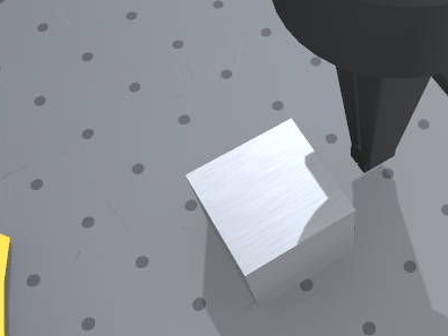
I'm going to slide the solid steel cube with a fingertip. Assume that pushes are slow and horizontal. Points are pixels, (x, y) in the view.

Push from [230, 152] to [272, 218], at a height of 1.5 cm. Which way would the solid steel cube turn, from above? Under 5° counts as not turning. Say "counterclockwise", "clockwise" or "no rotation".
no rotation
